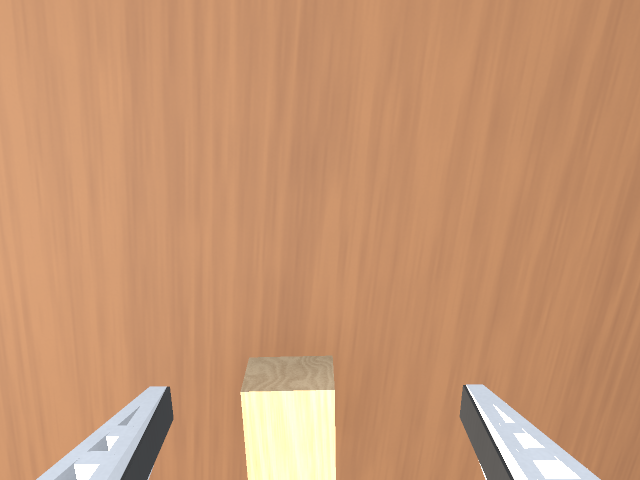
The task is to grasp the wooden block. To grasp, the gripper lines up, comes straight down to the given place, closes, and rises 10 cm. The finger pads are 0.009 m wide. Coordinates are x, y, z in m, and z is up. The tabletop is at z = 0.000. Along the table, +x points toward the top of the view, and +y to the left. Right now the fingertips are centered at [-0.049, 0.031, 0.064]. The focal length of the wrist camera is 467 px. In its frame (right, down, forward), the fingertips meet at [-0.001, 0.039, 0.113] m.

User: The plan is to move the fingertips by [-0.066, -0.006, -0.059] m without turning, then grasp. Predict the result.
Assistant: It slips out as the fingers close.
